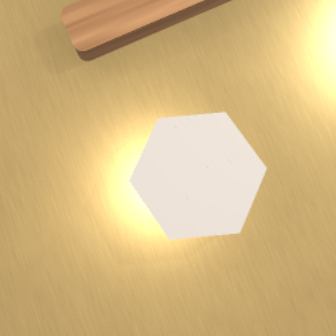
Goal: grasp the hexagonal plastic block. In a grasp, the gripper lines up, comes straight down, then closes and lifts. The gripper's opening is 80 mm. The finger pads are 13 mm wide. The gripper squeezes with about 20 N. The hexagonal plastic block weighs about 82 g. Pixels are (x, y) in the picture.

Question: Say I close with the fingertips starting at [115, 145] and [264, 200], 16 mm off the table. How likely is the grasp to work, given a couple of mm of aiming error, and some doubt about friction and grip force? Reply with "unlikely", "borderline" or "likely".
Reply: likely
